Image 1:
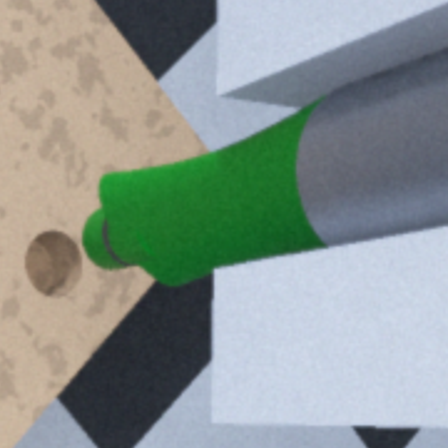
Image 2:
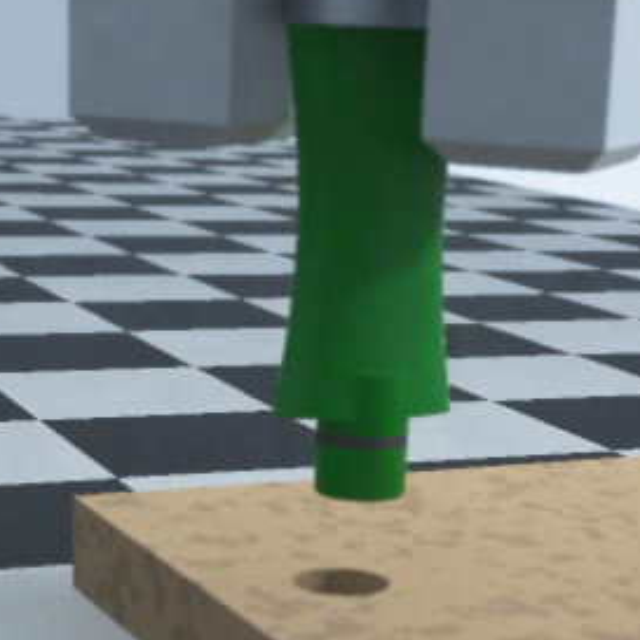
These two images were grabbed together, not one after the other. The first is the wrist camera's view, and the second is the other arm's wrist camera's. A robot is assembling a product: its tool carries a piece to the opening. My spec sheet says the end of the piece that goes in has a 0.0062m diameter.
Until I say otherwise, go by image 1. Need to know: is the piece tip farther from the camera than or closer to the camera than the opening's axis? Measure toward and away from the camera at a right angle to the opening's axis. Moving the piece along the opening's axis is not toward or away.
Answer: farther

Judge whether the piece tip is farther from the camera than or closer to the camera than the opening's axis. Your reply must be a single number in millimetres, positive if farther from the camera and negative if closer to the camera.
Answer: +1.9

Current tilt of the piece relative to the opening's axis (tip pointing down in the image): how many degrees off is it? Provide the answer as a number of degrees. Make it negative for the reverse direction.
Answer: 0
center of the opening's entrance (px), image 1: [54, 263]
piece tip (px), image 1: [108, 239]
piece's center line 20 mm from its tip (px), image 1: [259, 201]
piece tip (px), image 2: [359, 492]
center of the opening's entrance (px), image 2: [340, 581]
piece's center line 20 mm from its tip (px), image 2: [372, 192]
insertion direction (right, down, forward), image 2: [-0.04, 0.96, 0.26]
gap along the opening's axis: 6.9 mm
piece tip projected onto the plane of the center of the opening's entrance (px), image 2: [354, 590]
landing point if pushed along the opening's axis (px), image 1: [67, 249]
